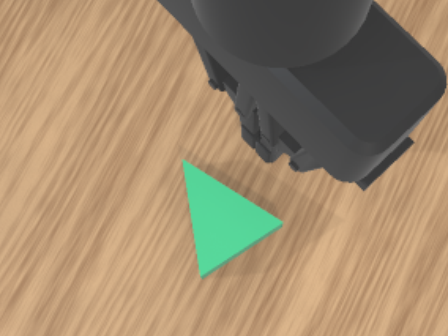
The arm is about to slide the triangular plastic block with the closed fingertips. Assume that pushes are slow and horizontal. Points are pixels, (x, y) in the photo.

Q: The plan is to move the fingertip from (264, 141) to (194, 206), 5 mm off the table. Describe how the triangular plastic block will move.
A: It slides, and turns counterclockwise by about 40° (seen from above).
